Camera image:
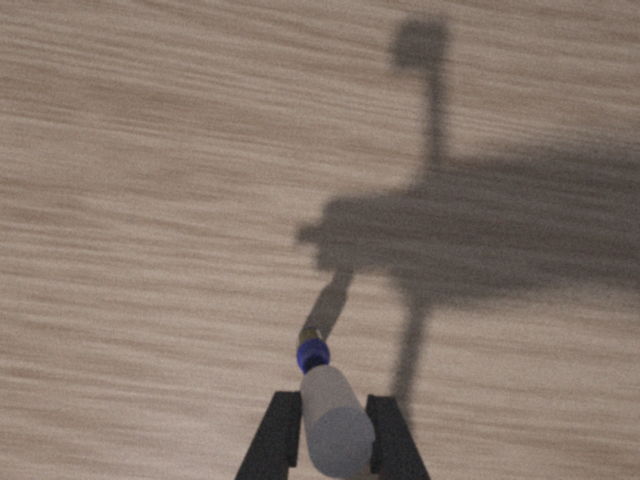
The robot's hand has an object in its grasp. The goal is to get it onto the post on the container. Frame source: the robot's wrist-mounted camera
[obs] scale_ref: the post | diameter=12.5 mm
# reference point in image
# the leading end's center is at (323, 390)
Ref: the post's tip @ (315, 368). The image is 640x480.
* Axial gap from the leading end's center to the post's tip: 0.025 m
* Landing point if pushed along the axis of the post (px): (318, 366)
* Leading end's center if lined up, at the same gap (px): (319, 391)

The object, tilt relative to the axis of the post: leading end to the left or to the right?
Left

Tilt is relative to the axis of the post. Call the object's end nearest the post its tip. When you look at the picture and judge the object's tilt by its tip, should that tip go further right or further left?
The tip should go further right.

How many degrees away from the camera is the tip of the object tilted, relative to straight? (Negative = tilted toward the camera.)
-6°

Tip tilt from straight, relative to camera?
6° toward the camera.
